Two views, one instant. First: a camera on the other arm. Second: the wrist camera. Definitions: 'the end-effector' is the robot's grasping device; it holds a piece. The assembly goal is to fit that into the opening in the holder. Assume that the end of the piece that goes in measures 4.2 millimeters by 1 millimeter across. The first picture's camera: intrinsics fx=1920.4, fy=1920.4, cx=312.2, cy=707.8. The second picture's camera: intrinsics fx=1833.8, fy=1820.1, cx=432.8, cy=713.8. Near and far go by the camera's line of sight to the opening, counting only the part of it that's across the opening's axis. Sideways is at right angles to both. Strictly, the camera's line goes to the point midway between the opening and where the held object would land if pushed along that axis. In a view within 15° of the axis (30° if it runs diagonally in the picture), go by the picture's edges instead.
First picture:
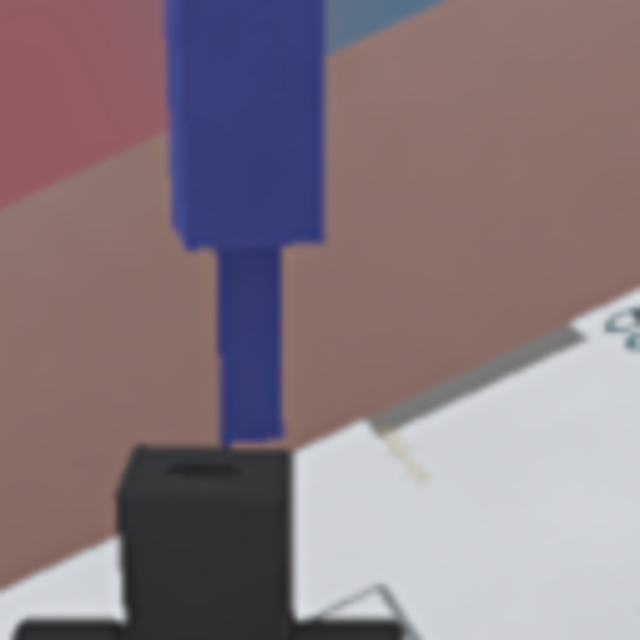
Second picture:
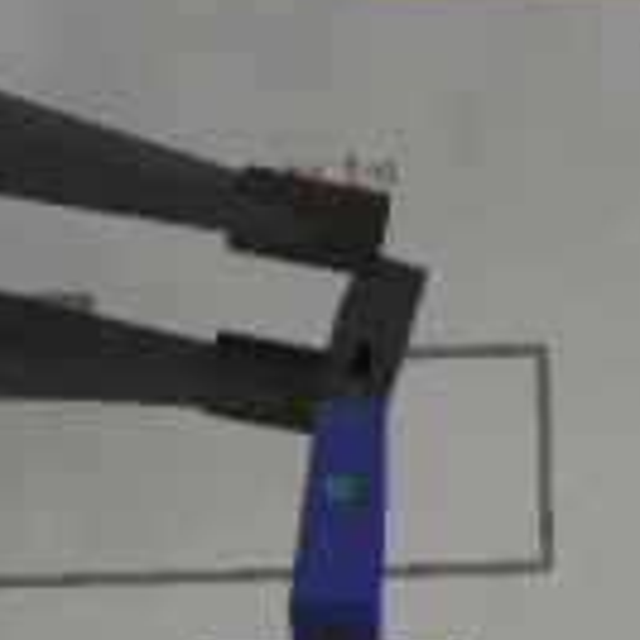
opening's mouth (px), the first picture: (205, 469)
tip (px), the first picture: (250, 440)
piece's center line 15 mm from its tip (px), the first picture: (246, 212)
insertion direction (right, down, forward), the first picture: [0.01, 0.84, 0.54]
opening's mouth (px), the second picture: (361, 362)
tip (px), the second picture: (356, 396)
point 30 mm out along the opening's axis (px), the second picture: (324, 460)
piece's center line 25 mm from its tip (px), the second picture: (348, 485)
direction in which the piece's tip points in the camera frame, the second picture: [-0.01, -0.49, 0.87]
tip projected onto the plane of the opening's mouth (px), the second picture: (358, 390)
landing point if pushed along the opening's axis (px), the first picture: (251, 467)

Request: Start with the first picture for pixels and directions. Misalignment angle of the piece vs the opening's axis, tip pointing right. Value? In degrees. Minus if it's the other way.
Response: -1

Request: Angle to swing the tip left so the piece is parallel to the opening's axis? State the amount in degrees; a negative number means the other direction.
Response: -1

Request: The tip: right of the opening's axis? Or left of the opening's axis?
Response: right

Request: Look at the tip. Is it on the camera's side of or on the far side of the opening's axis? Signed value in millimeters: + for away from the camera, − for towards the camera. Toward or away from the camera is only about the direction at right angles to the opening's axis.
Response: 0.1

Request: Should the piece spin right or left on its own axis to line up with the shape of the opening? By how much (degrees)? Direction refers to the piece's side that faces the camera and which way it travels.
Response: Unclear from this view: probably between 24 degrees left and 4 degrees right. I'd look again from closer, or from another side.

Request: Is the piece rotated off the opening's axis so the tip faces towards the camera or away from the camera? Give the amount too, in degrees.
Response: 5 degrees towards

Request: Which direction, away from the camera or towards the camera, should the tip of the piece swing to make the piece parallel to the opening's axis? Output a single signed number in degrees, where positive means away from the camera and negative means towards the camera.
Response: 5
